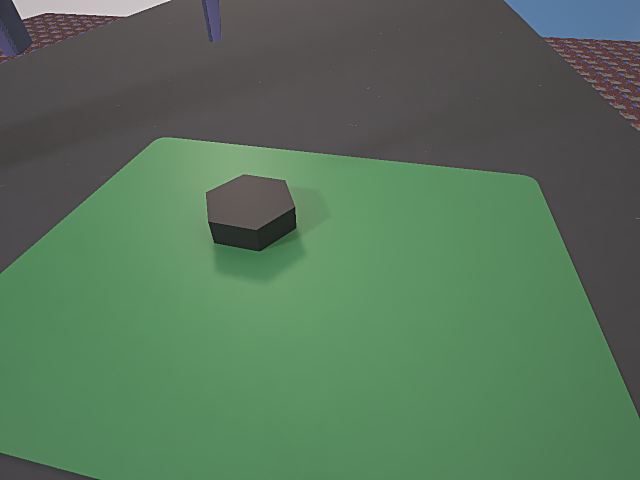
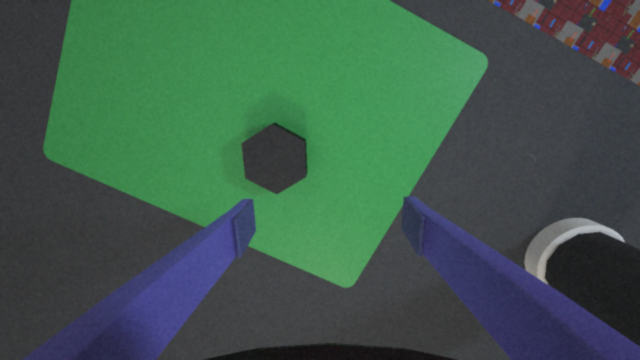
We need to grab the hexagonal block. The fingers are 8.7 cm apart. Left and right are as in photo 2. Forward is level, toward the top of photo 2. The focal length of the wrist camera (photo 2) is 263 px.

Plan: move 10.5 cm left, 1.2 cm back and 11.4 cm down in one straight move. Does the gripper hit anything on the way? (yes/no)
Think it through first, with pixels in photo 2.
Path of the gripper's tip: (328, 214) to (225, 180)
Height above the table: 12.1 cm to 0.7 cm
After 13.9 cm, a finger hits the hexagonal block at (276, 191).
Answer: yes

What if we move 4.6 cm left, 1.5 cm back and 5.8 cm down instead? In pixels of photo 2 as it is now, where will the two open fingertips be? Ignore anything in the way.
(219, 203) and (324, 202)

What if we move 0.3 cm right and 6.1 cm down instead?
(278, 185) and (385, 183)
